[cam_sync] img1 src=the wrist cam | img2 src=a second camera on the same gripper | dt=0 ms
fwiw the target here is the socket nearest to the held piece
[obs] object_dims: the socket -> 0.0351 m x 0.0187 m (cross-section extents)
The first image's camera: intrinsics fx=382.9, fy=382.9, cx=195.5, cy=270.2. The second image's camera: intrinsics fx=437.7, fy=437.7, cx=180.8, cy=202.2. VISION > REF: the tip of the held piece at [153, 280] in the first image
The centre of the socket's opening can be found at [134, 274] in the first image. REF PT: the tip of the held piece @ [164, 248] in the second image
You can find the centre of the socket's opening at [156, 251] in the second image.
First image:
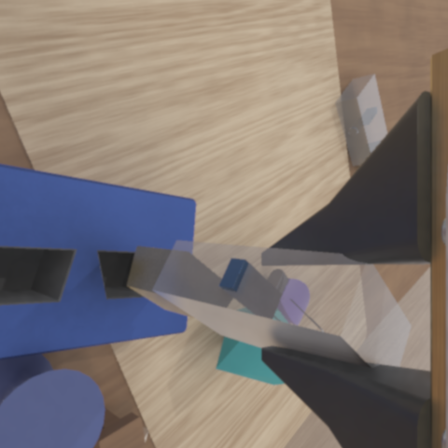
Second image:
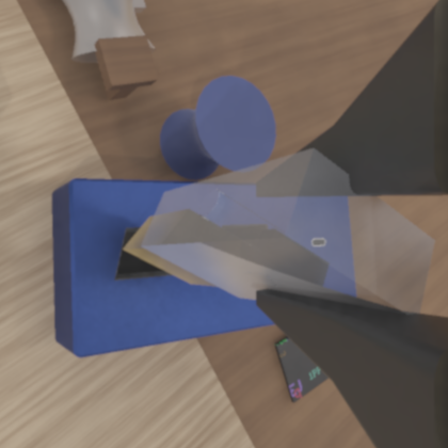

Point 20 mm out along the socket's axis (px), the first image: [163, 281]
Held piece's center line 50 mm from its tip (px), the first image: [249, 301]
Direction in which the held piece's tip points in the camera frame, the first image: [-0.69, -0.11, 0.72]
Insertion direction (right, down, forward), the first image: [-0.69, -0.11, 0.72]
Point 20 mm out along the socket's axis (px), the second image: [180, 250]
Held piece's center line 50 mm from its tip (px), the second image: [244, 244]
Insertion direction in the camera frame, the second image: [-0.48, 0.11, 0.87]
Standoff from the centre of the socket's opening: 10.9 mm
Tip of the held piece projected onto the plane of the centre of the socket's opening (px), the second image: [152, 248]
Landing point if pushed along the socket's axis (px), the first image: [137, 277]
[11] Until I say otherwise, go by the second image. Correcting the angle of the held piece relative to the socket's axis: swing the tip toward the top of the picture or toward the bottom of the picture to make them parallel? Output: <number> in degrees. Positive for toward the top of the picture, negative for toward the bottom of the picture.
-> 0
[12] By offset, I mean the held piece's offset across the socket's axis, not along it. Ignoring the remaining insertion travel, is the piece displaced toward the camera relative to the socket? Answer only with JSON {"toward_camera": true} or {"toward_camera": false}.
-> {"toward_camera": true}
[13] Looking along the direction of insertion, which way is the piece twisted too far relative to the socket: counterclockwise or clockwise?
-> clockwise
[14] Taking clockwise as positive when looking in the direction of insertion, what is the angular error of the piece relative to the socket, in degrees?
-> 28°
